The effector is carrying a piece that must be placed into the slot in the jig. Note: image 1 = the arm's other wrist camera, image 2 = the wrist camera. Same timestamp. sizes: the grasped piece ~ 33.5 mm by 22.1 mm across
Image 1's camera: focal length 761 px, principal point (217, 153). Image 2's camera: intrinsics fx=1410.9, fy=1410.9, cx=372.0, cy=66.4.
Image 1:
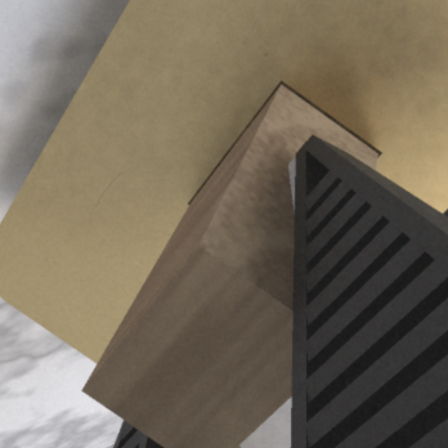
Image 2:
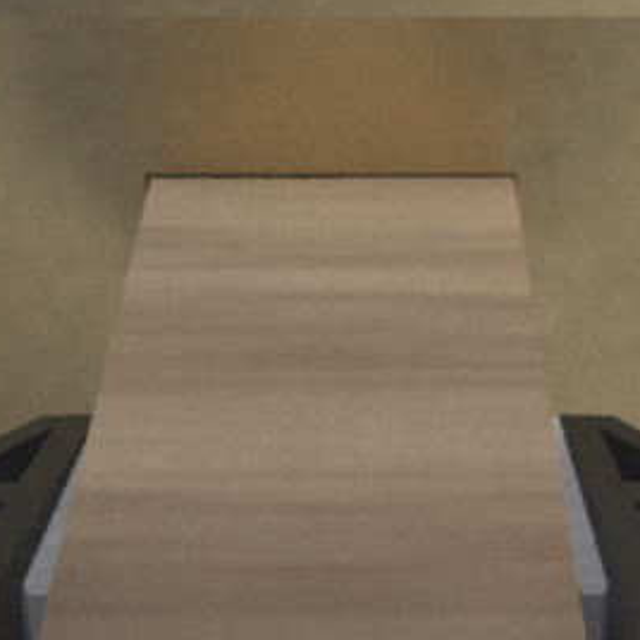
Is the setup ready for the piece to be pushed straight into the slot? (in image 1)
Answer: Yes. It's lined up and straight, so slide it straight in.
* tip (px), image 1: (279, 180)
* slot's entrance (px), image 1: (279, 179)
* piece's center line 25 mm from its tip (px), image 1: (250, 251)
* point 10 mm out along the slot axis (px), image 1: (269, 205)
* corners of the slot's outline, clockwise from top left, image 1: (281, 80), (382, 152), (278, 267), (187, 203)
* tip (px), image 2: (334, 274)
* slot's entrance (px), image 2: (332, 273)
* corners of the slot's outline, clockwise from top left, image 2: (144, 172), (517, 172), (506, 365), (162, 365)
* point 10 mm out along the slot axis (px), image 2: (330, 340)
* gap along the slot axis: 0 mm
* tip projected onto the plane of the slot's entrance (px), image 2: (334, 273)
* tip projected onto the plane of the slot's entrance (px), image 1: (279, 180)
